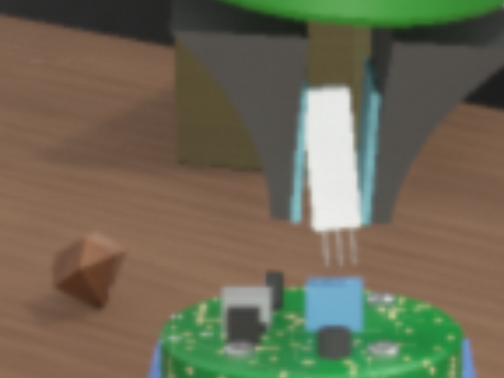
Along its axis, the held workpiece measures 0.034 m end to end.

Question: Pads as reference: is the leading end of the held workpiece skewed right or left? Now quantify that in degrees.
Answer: Right, 8°
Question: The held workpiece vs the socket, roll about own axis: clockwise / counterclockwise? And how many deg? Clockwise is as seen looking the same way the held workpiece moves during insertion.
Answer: Hard to tell from this view: somewhere between 4° clockwise and 48° counterclockwise. A closer look or another angle would help.
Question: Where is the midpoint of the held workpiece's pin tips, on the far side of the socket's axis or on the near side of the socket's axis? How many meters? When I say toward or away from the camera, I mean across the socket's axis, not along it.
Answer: Can't tell exactly from this view: probably between 0.0010 m to the far side and 0.0110 m to the far side. I'd look again from closer, or from another side.
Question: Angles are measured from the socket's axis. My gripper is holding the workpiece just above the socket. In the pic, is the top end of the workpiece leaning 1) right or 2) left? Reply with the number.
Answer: 2
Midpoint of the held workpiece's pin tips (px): x=340, y=264
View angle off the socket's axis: 74°
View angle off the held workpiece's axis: 74°
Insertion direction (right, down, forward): [-0.03, 0.96, 0.28]
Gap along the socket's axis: 0.0021 m
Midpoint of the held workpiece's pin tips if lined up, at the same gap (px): x=334, y=271
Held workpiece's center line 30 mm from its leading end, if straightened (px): x=341, y=108
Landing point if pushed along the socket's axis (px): x=340, y=275
